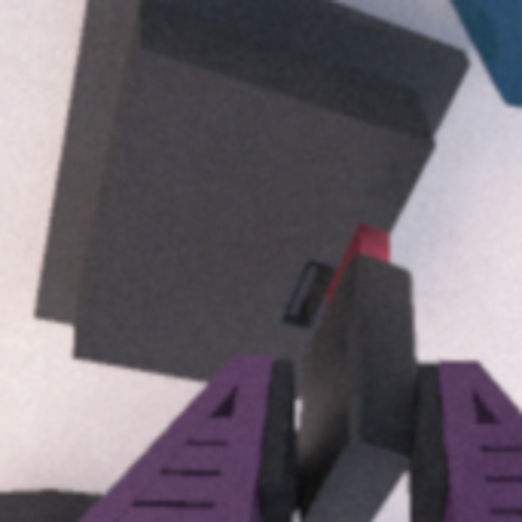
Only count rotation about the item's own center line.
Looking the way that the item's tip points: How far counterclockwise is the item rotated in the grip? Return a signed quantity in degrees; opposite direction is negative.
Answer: -21.4

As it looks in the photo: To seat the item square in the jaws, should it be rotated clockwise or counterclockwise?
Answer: Counterclockwise
